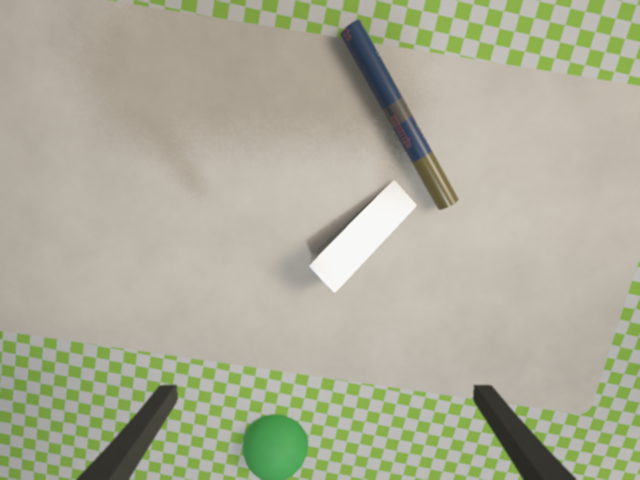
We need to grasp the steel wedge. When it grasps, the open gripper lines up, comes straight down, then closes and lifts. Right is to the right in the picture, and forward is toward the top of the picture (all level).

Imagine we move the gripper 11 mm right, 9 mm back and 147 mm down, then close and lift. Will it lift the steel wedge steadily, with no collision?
No

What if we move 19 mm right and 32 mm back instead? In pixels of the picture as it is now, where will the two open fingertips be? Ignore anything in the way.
[236, 472] and [519, 472]

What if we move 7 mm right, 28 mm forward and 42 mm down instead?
[224, 279] and [456, 278]
